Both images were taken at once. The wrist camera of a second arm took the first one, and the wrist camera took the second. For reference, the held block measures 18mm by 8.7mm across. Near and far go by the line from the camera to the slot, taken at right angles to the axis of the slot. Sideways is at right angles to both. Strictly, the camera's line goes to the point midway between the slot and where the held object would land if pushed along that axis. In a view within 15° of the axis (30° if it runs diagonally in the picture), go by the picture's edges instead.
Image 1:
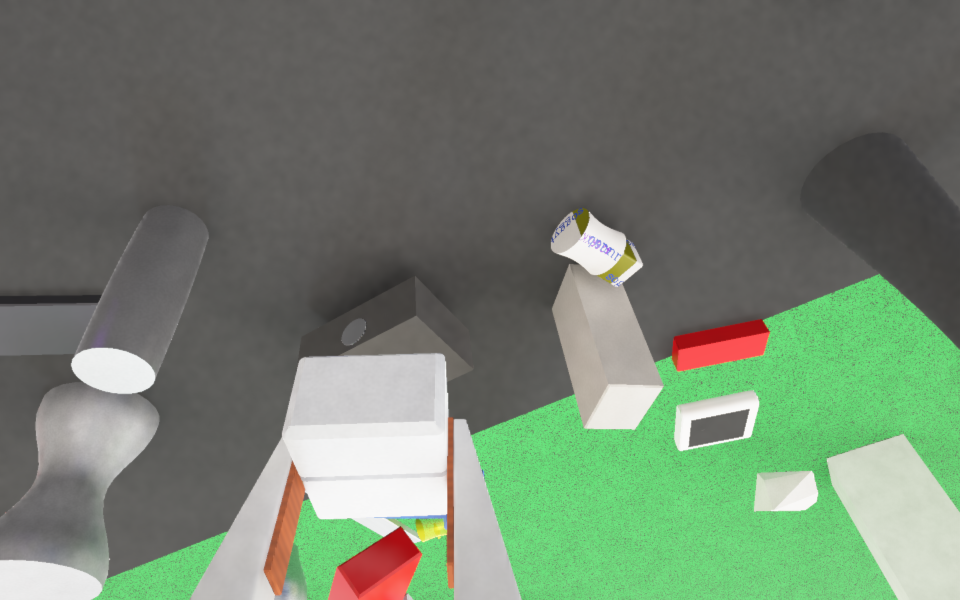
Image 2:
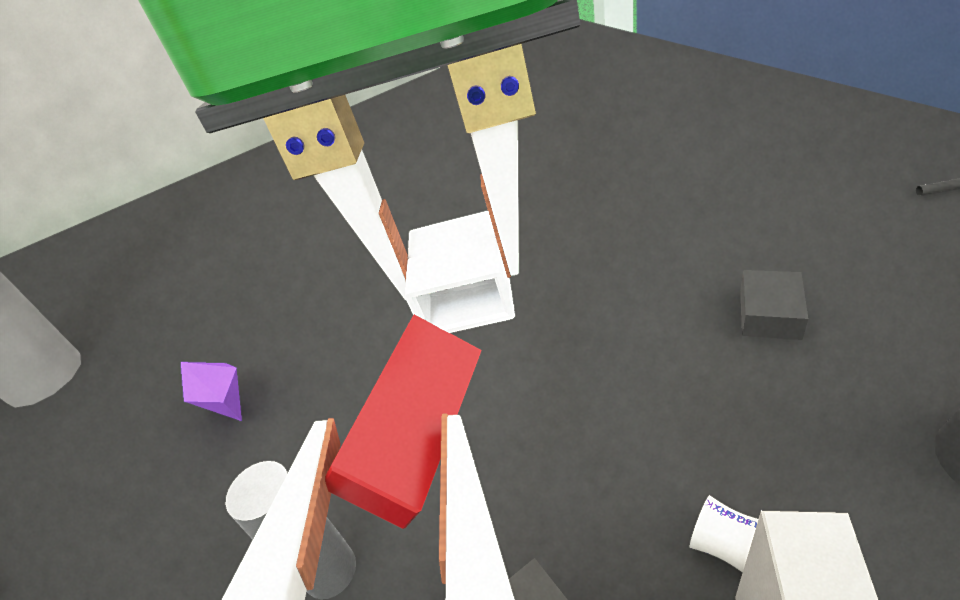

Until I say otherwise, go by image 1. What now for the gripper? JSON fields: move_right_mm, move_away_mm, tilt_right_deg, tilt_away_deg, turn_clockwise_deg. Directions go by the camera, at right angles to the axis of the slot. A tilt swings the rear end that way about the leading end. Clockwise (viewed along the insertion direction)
{"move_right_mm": 5.6, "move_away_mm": 7.8, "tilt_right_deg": 18, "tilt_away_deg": 2, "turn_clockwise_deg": -40}
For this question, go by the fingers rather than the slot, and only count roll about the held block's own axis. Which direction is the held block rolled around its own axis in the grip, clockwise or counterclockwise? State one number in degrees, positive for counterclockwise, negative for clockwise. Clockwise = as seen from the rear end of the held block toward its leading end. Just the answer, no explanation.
-27
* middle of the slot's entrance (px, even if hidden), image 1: [386, 476]
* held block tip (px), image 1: [381, 559]
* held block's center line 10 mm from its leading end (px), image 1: [373, 580]
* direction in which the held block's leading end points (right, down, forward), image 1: [0.28, -0.77, -0.57]
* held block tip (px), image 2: [441, 341]
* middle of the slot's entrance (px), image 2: [461, 306]
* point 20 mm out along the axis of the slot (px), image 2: [463, 360]
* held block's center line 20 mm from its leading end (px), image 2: [413, 403]
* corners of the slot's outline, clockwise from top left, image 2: [415, 298], [494, 280], [505, 313], [430, 331]
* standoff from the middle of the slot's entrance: 21.1 mm
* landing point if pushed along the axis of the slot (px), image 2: [441, 284]
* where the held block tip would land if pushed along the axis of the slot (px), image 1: [369, 518]
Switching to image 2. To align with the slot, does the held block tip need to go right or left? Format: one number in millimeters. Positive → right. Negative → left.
5.2
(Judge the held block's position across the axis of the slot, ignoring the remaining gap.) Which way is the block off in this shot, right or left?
It's off to the left.
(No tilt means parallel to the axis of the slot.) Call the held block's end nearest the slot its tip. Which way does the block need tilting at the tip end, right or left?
Left
